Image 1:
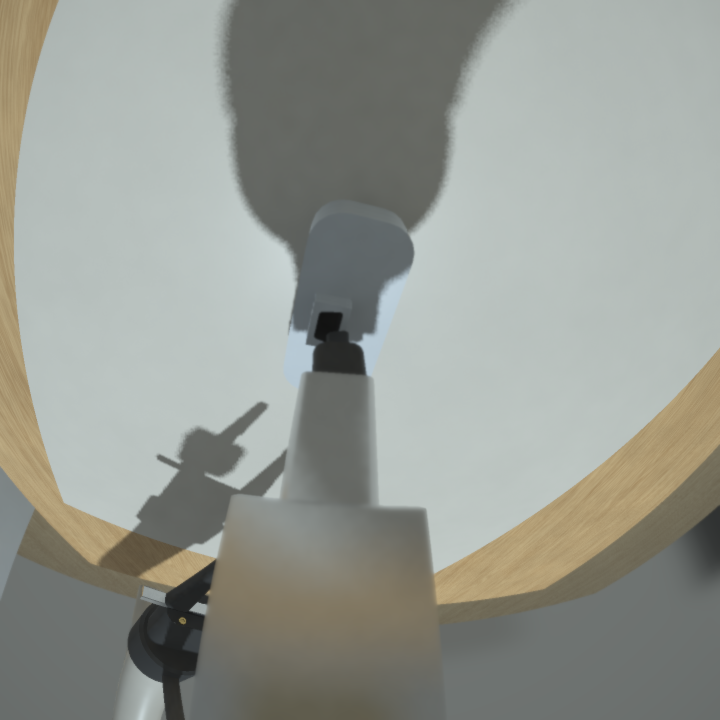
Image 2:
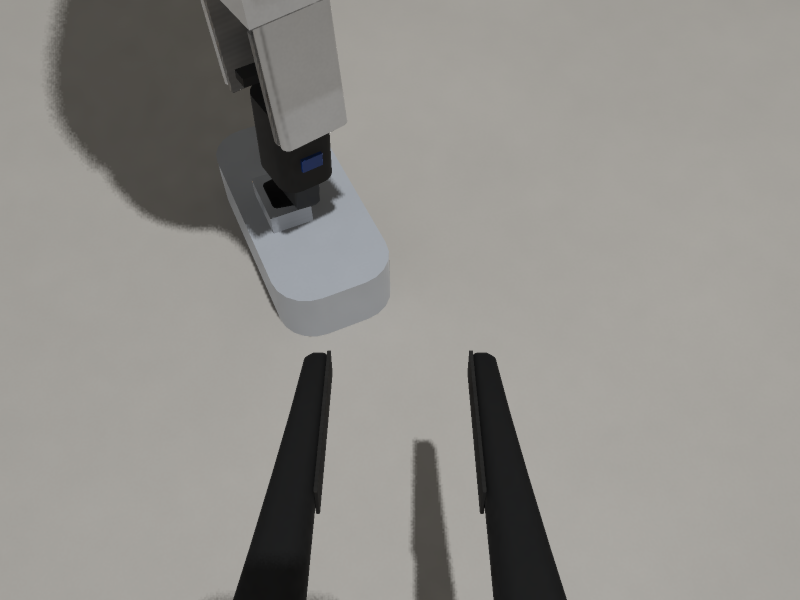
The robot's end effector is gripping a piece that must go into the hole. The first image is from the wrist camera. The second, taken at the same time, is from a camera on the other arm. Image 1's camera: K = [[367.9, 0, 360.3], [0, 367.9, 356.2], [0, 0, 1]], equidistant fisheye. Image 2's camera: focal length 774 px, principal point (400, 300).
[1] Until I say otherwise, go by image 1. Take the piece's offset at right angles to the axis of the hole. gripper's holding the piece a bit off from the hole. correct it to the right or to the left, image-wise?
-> to the left

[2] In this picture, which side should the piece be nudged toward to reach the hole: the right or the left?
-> It should be nudged toward the left.

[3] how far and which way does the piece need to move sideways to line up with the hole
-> 3 mm left

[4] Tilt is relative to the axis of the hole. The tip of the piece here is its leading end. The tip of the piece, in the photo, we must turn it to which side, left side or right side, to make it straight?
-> right

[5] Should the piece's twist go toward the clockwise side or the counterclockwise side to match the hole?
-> clockwise

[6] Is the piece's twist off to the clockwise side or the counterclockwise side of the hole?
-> counterclockwise

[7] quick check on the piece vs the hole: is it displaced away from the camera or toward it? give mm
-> away from the camera, 6 mm

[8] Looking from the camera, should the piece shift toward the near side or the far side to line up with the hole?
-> Near side

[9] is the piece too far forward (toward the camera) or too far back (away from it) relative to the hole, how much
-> too far back, 6 mm
